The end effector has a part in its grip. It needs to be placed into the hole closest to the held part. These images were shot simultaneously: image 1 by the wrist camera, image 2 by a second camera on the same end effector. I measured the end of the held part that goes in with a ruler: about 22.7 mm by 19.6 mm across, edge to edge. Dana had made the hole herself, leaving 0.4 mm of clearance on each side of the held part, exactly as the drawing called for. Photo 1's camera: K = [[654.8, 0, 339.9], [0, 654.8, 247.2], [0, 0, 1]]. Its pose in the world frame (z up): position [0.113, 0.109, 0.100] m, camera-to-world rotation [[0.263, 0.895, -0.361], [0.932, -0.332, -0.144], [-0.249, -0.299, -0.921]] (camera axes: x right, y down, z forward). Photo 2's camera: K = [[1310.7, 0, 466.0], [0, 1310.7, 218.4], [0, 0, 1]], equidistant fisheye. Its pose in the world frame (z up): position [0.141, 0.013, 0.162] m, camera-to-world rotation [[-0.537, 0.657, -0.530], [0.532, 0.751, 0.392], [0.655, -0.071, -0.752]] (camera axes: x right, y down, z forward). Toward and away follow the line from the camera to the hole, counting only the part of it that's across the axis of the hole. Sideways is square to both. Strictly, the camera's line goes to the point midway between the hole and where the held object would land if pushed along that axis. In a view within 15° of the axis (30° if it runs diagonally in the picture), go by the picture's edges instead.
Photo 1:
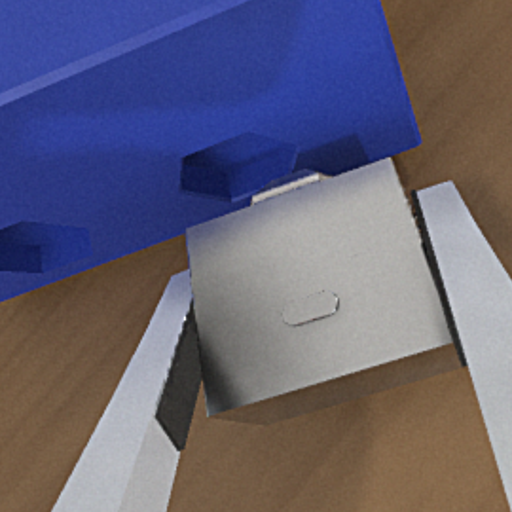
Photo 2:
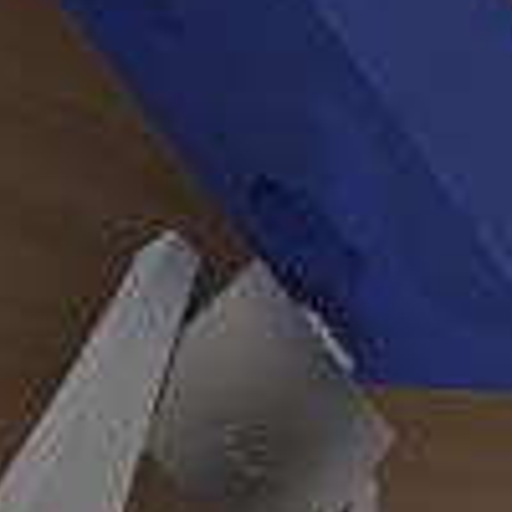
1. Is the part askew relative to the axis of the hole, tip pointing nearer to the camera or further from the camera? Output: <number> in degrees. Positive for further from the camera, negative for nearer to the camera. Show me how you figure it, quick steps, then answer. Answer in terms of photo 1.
If it were straight, the part would be seen about 63° from end-on
It's seen about 63° from end-on
Its tail end leans 63 - 63 = 0°
So: 0

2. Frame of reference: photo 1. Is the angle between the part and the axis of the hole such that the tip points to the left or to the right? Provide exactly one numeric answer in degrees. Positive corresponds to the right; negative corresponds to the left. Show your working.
Tip at (297, 186)
30 mm back along its center line: (338, 347)
If it were straight, that would be at (342, 346)
The difference has a component of 3.8 px to the left
At about 6.17 px/mm, that's 3.8 / 6.17 = 0.6 mm
Its tail end leans asin(0.6 / 30) = 1° that way, so its tip points to the right
So: 1

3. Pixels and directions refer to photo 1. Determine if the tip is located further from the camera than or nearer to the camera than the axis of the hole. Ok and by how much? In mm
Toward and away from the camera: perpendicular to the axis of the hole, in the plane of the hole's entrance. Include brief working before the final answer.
Photo 1: tip at (297, 186), hole at (239, 170)
Photo 2: tip at (311, 319), hole at (301, 237)
Let g be the gap along the axis, d the offset away from photo 1's camera, and s the offset to the right in photo 1
s ≈ 9.6 mm
In photo 1 it looks 5.1 mm out along the axis: 0.87 g + 0.5 d - 0.02 s = 5.1
In photo 2 it looks 9.4 mm across the axis (right is positive): -0.58 d + 0.81 s = 9.4
Solving: g = 7.7 mm, d = -2.8 mm
So: Nearer, 2.8 mm

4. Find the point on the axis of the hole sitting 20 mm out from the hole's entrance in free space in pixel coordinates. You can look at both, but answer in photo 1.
(262, 268)

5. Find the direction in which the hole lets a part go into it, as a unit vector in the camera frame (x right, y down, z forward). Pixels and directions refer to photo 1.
[-0.26, -0.89, 0.36]

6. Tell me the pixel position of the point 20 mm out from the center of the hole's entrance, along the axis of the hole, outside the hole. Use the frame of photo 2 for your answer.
(219, 328)

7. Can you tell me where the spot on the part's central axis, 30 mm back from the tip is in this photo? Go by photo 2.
(184, 462)

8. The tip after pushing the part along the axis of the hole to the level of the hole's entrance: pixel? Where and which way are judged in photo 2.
(340, 285)

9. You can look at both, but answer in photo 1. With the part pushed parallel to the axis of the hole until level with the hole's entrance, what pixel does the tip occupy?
(287, 150)

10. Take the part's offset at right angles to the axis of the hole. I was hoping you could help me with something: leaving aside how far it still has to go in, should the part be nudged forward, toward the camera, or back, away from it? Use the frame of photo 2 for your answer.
forward
